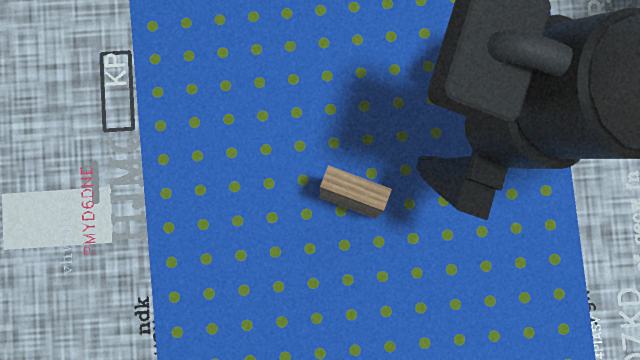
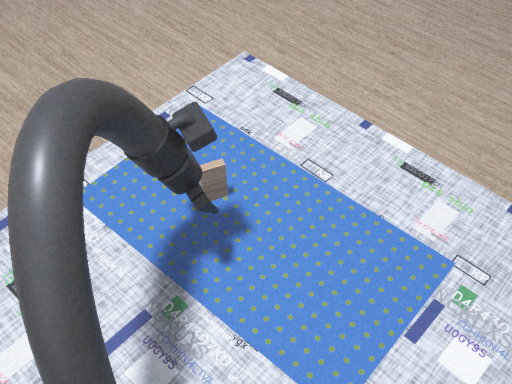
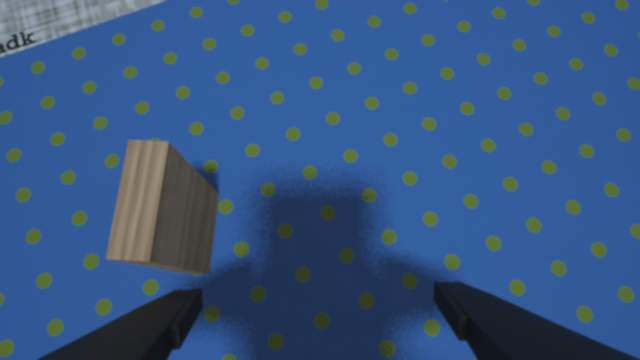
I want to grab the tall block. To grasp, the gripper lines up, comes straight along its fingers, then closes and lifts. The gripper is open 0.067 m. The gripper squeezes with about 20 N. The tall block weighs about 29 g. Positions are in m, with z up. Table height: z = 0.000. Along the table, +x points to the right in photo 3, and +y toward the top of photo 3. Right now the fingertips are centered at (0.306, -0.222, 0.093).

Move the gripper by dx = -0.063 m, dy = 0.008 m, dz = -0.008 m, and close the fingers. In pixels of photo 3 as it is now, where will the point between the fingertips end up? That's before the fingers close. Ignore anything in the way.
(116, 268)

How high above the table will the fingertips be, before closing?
0.085 m

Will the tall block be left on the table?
Yes
